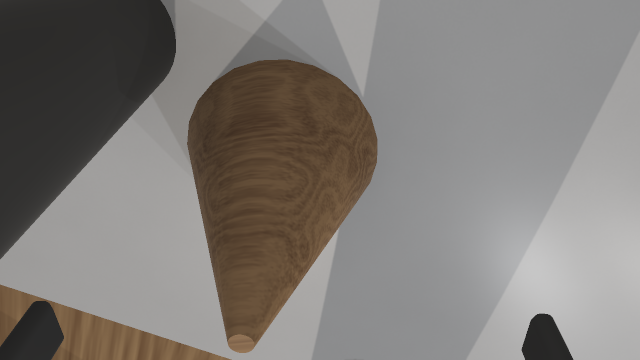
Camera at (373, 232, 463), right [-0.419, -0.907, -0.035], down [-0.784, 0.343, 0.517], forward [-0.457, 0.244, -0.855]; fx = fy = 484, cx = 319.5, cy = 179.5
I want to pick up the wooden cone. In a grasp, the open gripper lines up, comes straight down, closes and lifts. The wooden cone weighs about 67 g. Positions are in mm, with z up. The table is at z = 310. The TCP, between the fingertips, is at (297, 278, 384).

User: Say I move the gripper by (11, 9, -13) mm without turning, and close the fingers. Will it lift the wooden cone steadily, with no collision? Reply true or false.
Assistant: true

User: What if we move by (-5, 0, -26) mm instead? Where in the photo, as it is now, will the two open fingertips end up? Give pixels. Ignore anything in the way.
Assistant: (117, 262) and (498, 271)
